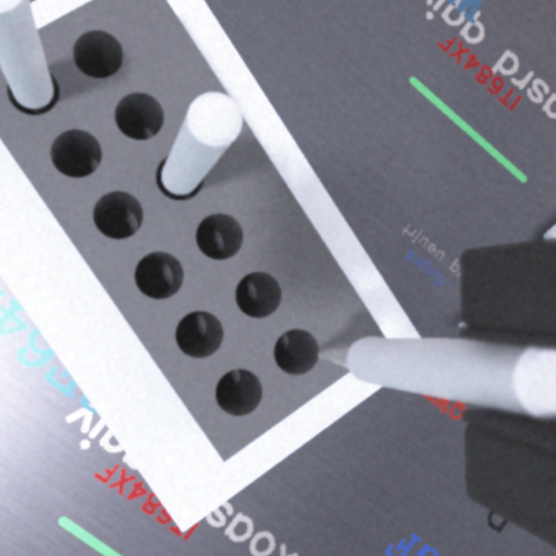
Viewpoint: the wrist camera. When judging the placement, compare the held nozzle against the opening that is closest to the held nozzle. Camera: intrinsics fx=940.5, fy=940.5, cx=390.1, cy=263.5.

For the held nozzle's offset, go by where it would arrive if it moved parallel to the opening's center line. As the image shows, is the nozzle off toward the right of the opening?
Yes

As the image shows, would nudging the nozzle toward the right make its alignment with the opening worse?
Yes

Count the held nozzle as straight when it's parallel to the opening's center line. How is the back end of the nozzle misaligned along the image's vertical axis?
Tilted up

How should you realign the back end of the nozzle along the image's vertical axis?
Tilt it down
